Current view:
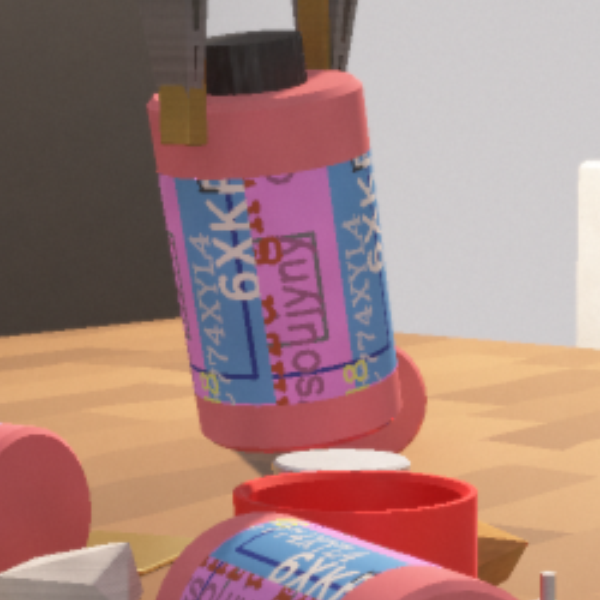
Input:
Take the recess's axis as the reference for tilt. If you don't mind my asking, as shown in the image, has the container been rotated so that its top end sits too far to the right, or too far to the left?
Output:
Its top end sits 7° too far to the left.

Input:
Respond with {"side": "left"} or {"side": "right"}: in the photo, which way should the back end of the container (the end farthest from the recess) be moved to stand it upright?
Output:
{"side": "right"}

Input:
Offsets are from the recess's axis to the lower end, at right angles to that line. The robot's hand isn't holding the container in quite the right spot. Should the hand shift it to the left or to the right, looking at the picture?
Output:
It should shift it to the right.

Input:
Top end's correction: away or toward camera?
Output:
away
